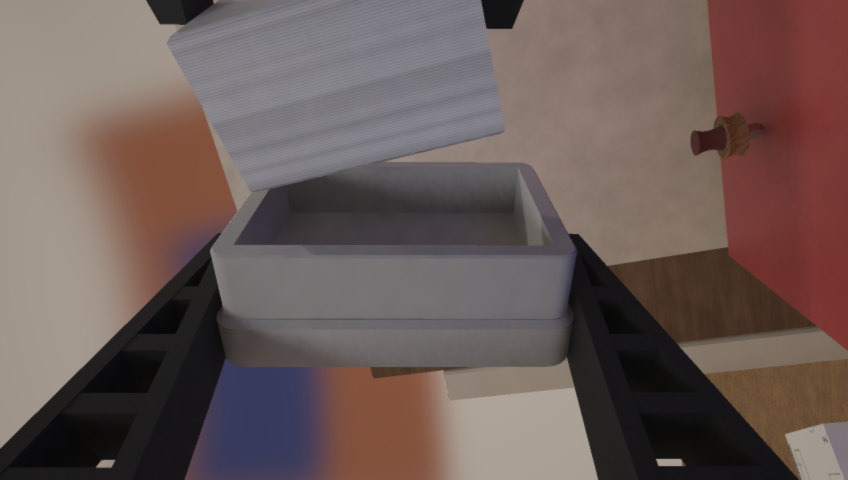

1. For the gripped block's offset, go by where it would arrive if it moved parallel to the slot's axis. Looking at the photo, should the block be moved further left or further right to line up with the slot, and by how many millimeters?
Further right, 3.3 mm
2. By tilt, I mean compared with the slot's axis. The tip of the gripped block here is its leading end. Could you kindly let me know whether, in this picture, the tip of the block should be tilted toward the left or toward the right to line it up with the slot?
The tip should be tilted toward the left.
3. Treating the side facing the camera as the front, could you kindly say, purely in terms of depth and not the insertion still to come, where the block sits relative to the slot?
Behind it
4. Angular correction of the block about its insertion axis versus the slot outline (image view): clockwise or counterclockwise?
counterclockwise
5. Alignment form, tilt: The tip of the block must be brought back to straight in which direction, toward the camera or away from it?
The tip must be brought back 7.4° toward the camera.
